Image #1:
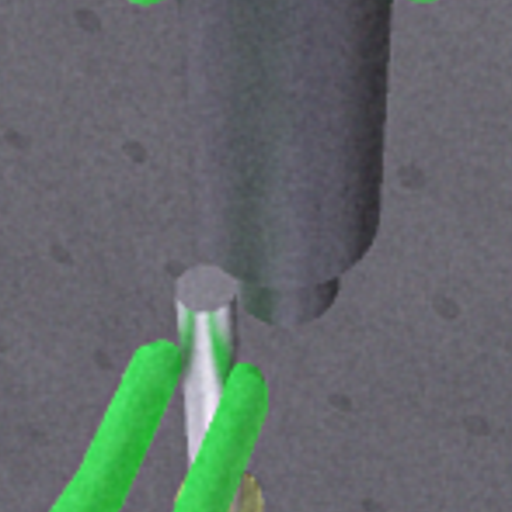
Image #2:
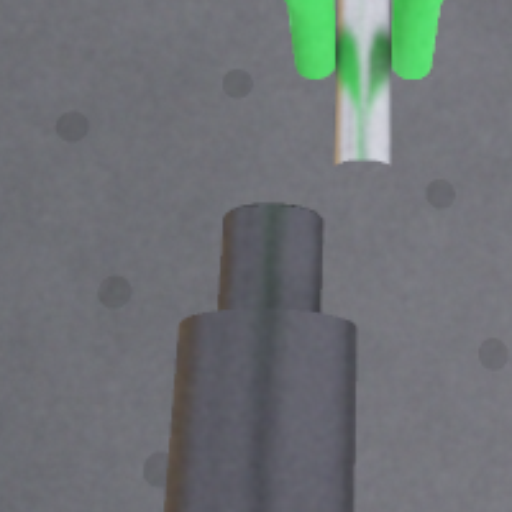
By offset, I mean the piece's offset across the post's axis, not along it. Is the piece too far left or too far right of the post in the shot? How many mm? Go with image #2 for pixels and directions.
Left, 10.1 mm
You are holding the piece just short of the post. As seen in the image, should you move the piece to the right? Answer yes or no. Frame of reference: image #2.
Yes
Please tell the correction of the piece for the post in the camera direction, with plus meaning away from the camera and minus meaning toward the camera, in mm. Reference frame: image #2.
+0.7 mm
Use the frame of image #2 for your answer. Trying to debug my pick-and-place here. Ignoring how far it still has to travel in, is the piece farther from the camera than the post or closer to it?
Closer
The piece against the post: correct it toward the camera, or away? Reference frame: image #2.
away
